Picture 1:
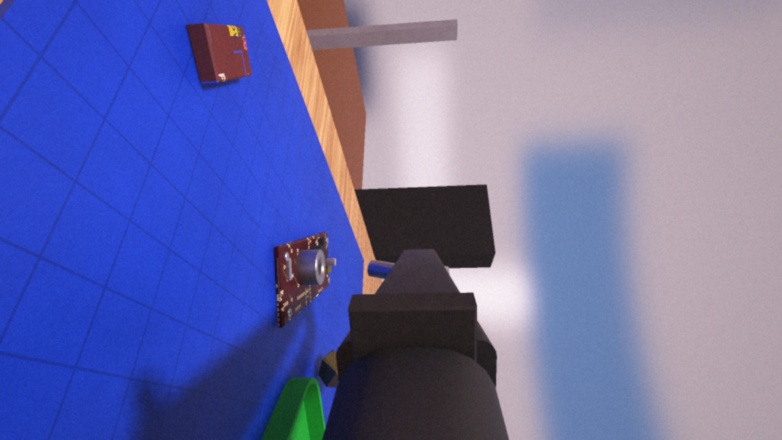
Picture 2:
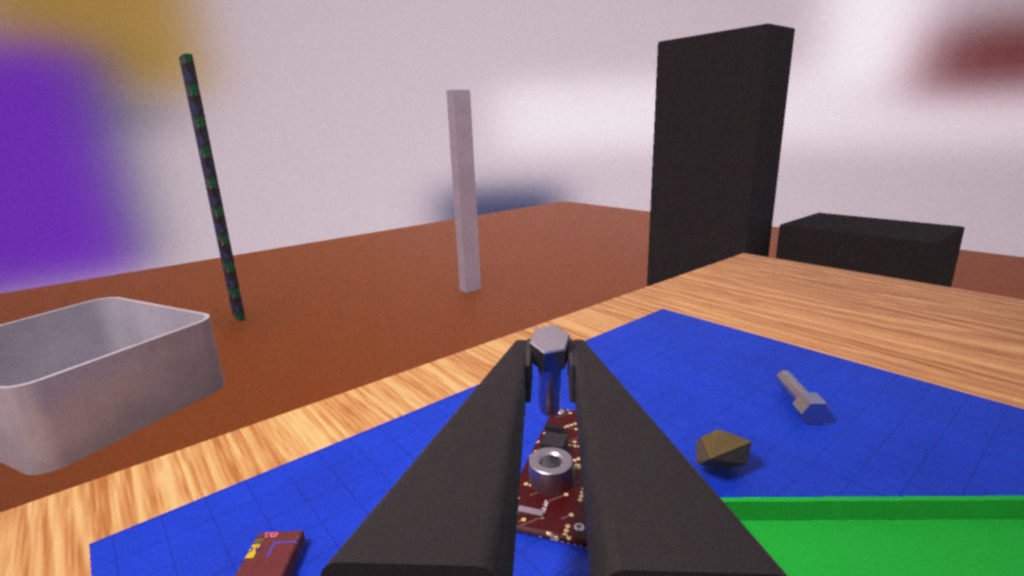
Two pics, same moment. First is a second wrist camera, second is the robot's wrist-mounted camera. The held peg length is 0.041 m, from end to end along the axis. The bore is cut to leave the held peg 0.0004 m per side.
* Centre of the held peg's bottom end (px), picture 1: [371, 268]
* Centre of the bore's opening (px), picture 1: [321, 267]
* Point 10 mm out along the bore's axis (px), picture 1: [339, 266]
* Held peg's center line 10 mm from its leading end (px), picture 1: [388, 271]
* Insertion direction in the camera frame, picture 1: [-1.00, 0.03, 0.08]
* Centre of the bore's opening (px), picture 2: [550, 459]
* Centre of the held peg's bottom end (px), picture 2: [549, 406]
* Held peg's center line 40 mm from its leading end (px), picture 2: [550, 339]
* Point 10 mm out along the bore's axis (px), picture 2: [550, 439]
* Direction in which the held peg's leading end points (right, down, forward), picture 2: [0.04, 0.76, 0.65]
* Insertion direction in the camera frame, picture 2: [0.03, 0.95, 0.30]
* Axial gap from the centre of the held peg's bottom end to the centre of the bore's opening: 28 mm
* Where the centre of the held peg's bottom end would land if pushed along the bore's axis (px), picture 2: [550, 464]
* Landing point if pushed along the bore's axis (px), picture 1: [319, 269]
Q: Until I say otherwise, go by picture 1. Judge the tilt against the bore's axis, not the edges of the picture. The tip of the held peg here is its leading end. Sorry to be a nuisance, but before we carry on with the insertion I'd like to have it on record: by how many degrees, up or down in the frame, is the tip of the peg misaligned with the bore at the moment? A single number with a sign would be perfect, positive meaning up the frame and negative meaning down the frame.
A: +10°
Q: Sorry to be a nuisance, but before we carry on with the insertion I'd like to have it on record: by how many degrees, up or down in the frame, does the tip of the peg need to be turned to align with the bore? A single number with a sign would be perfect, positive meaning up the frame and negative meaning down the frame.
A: -10°
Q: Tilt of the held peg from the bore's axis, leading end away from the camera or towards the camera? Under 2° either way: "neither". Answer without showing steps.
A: Away
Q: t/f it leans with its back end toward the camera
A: true
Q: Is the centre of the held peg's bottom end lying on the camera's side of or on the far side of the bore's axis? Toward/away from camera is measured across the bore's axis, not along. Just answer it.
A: Camera's side
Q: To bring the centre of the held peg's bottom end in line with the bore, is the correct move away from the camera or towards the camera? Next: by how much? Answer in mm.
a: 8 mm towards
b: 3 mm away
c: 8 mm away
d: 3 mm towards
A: b
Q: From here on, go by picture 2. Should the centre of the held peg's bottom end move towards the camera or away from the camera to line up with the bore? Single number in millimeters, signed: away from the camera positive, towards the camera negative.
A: +3
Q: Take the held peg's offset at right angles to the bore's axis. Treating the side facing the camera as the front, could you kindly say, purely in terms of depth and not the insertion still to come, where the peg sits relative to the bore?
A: In front of it
